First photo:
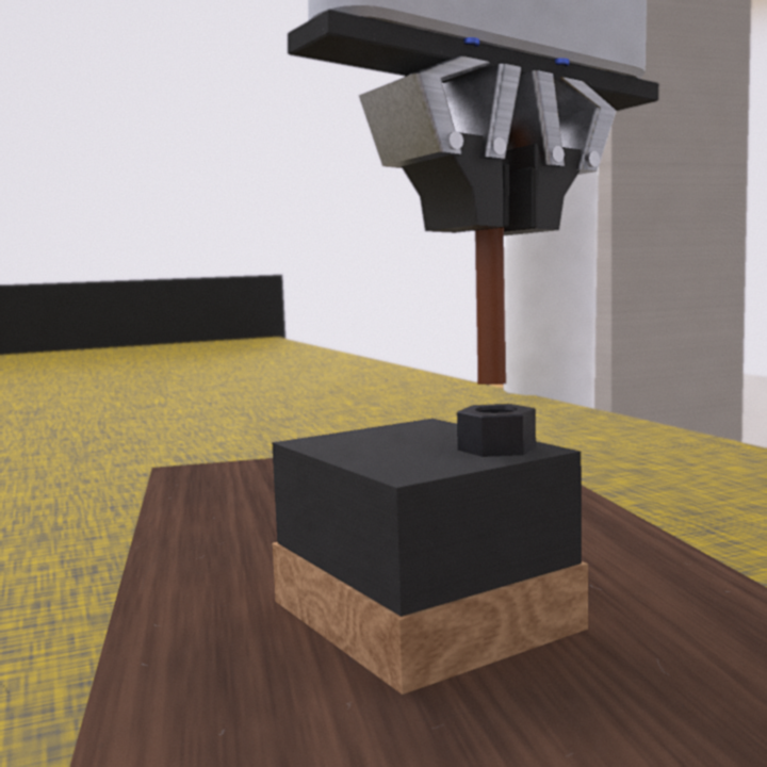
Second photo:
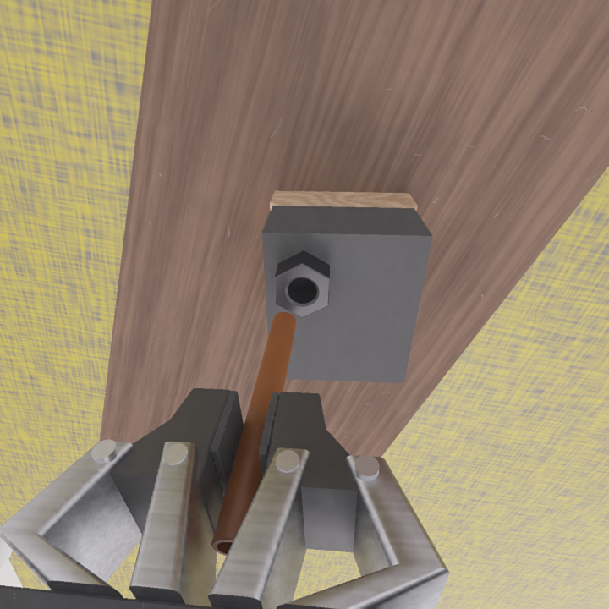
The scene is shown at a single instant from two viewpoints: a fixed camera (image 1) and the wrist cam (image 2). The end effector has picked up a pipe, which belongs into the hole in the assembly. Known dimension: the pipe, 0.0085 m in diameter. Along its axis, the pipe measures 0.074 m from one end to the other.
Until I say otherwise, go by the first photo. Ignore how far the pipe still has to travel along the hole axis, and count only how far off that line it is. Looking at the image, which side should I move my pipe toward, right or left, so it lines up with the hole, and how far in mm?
Right, 1 mm
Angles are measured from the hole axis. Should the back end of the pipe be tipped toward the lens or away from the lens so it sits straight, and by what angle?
Toward the lens, 5°
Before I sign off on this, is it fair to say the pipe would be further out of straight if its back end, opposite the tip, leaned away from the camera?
Yes
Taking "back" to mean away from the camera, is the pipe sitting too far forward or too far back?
too far back
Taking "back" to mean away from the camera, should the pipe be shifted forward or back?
forward
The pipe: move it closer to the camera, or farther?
Closer
